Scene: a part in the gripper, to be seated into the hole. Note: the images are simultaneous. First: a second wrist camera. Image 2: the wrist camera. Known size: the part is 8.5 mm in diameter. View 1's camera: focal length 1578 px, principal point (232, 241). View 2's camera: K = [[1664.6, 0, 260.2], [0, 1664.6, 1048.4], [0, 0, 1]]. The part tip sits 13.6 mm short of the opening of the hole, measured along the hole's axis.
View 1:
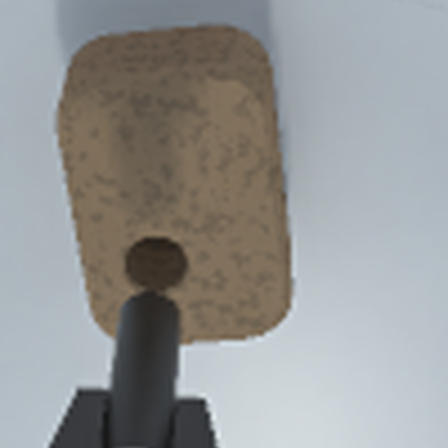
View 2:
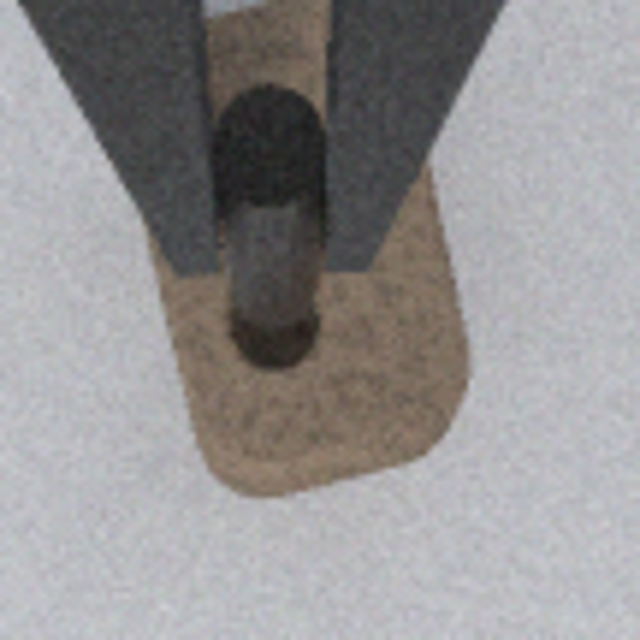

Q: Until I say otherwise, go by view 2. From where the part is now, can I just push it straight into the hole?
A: Yes. It's lined up and straight, so guide it straight in.
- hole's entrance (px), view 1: (155, 266)
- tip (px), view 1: (150, 318)
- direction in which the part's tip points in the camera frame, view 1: [0.01, -0.51, 0.86]
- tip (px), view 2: (273, 280)
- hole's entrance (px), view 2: (275, 321)
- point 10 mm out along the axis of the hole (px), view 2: (274, 293)
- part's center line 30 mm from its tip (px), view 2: (270, 163)
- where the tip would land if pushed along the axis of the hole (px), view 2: (274, 319)
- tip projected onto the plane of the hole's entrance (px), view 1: (155, 265)
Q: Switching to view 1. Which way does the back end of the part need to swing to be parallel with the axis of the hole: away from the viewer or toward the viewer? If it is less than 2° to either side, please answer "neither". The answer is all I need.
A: neither
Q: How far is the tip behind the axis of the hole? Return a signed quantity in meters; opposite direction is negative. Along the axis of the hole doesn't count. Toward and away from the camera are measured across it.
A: -0.0002
